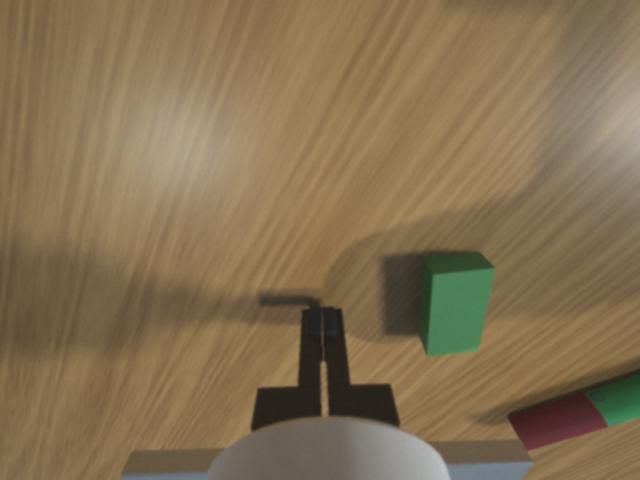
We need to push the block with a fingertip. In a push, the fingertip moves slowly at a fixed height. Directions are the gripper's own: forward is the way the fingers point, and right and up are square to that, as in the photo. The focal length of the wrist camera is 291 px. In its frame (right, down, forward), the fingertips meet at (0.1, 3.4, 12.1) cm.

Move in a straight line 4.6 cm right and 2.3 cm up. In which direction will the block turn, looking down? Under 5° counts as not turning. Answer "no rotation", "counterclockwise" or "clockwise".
clockwise

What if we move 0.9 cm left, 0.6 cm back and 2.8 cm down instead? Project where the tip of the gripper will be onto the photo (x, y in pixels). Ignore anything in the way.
(303, 377)

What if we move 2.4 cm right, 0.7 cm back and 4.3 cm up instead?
(393, 236)
